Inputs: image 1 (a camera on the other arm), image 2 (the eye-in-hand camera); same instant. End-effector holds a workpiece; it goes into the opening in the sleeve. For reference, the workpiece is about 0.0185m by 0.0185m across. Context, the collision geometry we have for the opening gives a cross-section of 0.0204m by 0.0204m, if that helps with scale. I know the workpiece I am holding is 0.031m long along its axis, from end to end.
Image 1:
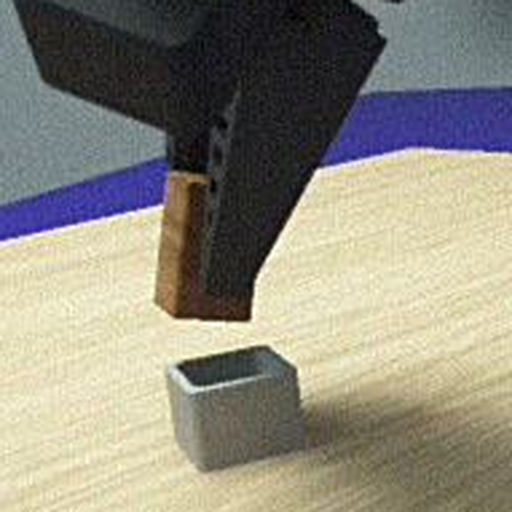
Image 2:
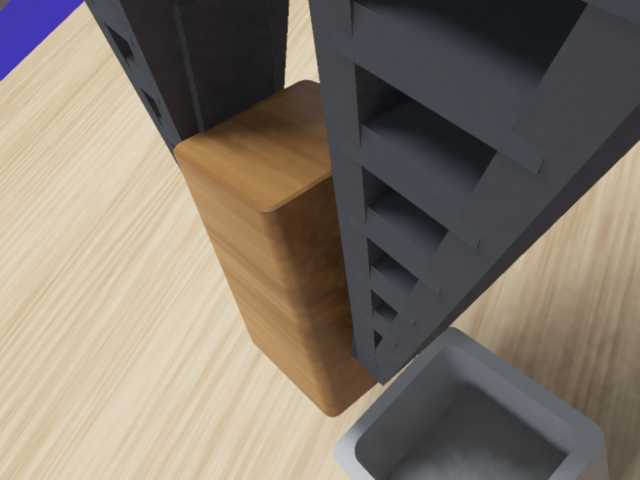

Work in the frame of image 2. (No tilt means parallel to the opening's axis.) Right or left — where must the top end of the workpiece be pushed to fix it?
It must be pushed to the left.
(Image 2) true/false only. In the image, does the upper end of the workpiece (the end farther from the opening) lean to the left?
false
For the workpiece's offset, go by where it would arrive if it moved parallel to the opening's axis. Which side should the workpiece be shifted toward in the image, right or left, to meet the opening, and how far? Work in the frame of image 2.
Right, 11.5 mm
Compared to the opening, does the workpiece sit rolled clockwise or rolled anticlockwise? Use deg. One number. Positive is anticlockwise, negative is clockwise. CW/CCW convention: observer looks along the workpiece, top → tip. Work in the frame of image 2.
1
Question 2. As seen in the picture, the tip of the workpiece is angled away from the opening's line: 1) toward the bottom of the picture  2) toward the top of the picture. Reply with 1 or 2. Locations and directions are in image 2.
1
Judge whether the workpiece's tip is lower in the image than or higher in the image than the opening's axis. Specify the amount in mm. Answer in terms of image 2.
higher, 13.2 mm
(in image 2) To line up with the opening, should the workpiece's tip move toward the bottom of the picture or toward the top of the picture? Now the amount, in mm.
down, 13.2 mm
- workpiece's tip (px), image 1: [201, 312]
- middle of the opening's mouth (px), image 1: [229, 367]
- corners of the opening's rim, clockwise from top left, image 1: [172, 364], [259, 347], [287, 369], [195, 389]
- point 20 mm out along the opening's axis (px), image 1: [217, 279]
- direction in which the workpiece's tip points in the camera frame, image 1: [-0.16, 0.97, 0.19]
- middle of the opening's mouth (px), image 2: [457, 443]
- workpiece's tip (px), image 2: [341, 335]
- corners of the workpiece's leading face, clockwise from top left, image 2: [248, 339], [348, 267], [441, 330], [332, 423]
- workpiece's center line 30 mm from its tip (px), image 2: [290, 141]
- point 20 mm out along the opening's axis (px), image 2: [412, 370]
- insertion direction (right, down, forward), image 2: [0.39, 0.62, 0.69]
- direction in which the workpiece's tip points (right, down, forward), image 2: [0.19, 0.76, 0.61]
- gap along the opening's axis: 8.7 mm
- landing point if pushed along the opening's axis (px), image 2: [363, 364]
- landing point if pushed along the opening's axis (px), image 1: [206, 348]
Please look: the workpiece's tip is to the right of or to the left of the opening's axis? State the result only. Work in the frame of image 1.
left
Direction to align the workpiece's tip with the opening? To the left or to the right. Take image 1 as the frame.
right
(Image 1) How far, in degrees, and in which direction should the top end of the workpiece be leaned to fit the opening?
14° to the left
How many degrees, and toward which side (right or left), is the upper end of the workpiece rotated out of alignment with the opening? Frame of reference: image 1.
14° to the right
